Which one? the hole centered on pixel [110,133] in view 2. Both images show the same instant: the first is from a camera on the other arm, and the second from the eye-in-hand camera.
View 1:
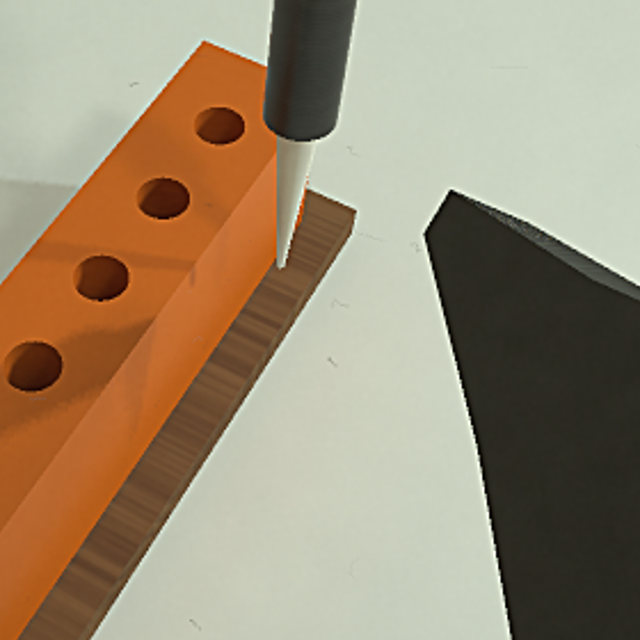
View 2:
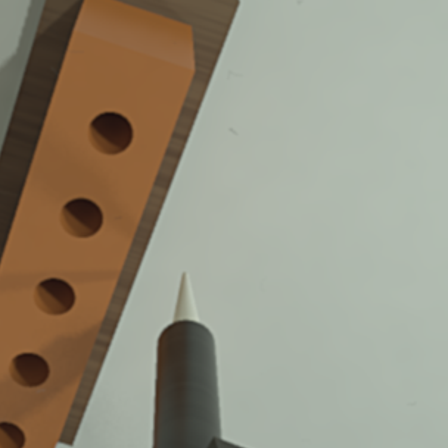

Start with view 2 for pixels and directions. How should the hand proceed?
Tilt the gripped part's rear end 3.0° farther from the camera, pivoting on its leading end. Shift the gripped part 13.6 mm left and 23.9 mm closer to the camera. Then guide it straight in.
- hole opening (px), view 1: (219, 125)
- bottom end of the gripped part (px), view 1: (280, 265)
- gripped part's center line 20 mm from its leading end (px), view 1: (294, 156)
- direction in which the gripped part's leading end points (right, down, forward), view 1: [-0.01, 0.65, 0.76]
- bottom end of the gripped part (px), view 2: (185, 274)
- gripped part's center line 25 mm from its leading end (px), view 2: (185, 340)
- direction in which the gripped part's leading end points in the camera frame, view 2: [0.06, -0.37, 0.93]
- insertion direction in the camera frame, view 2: [0.05, -0.42, 0.91]
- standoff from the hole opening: 2.1 mm
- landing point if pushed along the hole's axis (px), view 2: (184, 269)
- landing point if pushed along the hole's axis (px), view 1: (278, 274)
